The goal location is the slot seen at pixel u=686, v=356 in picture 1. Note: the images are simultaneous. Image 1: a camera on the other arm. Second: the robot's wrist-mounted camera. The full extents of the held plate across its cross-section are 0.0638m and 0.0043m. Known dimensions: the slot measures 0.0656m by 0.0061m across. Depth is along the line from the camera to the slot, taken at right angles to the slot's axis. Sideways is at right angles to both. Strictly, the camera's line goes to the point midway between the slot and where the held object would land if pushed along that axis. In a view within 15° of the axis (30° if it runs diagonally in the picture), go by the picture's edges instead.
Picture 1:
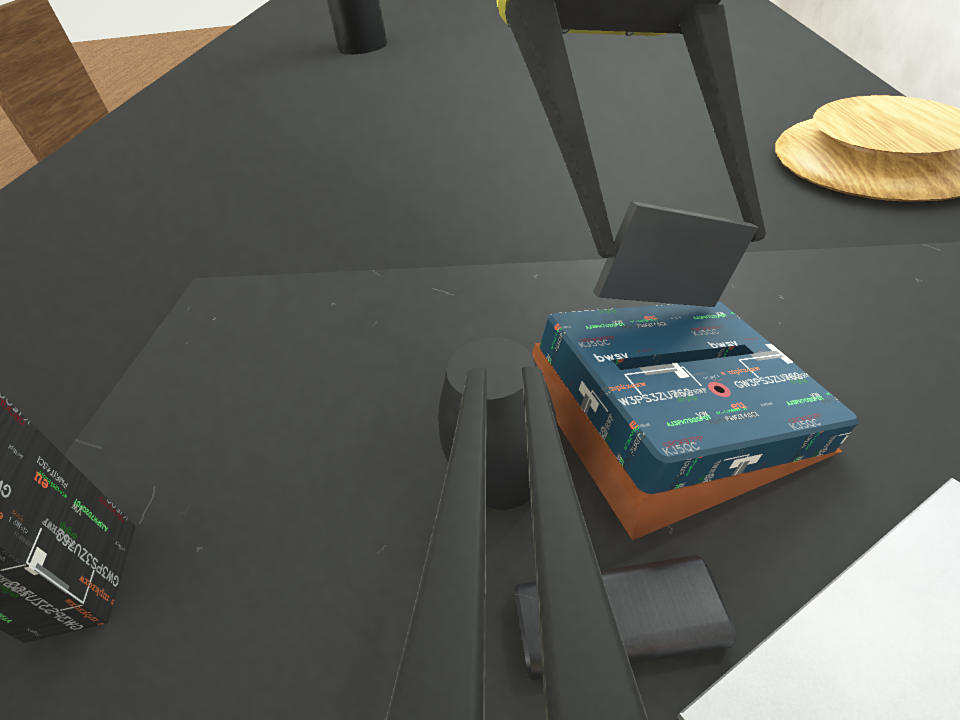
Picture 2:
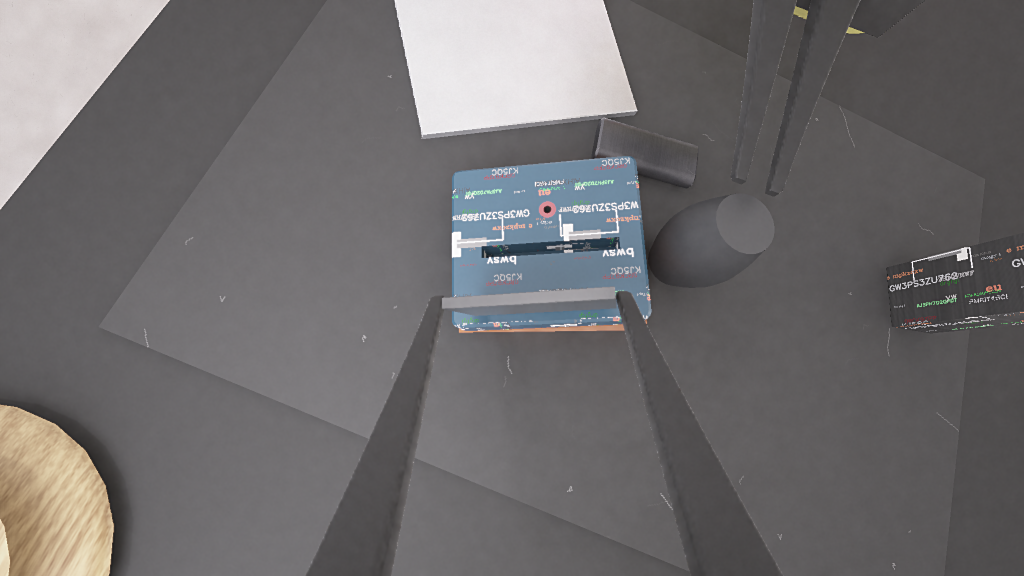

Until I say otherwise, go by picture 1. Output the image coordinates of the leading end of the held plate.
x=656, y=300

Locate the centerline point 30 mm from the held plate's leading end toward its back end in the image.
x=689, y=233

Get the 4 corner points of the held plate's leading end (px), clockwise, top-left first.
x=592, y=292, x=708, y=302, x=714, y=307, x=598, y=297

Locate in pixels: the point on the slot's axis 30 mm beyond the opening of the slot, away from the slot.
x=719, y=289

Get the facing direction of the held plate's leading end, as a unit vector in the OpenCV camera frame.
[-0.26, 0.82, 0.50]

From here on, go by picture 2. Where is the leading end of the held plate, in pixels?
x=542, y=307

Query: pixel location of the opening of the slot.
x=549, y=247

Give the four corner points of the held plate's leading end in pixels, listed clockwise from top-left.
x=475, y=306, x=616, y=298, x=616, y=308, x=475, y=315

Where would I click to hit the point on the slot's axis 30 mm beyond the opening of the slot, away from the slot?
x=546, y=225

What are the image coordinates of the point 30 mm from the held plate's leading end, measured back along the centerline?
x=528, y=300

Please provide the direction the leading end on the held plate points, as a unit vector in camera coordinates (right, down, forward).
[0.25, 0.13, 0.96]

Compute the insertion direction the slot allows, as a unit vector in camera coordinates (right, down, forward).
[0.12, 0.21, 0.97]

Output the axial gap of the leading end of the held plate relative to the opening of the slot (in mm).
6.3 mm

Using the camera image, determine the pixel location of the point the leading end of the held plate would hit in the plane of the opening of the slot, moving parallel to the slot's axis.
x=543, y=309

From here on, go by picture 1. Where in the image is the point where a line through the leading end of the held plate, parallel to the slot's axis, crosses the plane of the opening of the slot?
x=651, y=312

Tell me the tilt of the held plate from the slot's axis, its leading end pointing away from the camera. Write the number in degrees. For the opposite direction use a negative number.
-8.2

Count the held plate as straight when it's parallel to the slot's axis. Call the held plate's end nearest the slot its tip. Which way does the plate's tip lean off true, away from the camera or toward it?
Toward

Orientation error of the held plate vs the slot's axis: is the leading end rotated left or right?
left

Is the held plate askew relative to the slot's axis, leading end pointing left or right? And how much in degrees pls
left, 2.4 deg

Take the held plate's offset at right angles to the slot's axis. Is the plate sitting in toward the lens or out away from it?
out

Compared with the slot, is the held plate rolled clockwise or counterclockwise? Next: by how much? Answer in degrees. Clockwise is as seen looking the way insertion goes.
clockwise, 0.6 deg

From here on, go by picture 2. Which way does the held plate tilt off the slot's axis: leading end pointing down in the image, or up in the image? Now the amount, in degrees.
up, 3.8 deg

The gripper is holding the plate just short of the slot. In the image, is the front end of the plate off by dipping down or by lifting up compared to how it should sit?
up
